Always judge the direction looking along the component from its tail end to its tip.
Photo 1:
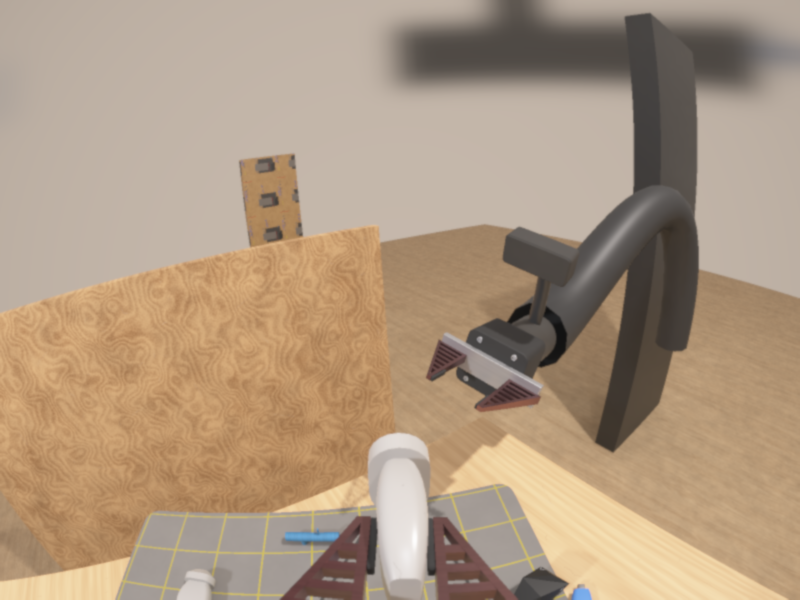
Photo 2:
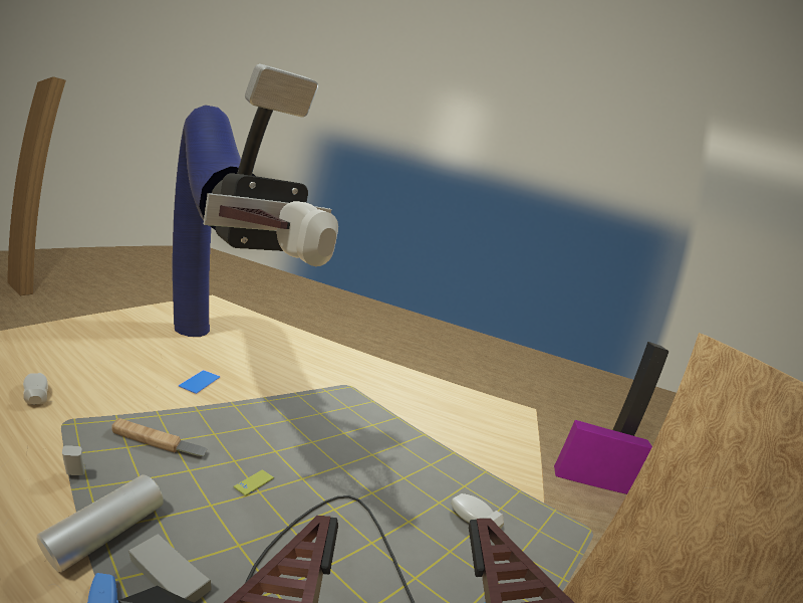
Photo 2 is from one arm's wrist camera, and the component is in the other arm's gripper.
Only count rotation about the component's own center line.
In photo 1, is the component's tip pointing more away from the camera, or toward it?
away
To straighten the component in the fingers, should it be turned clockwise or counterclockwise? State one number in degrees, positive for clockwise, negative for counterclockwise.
1
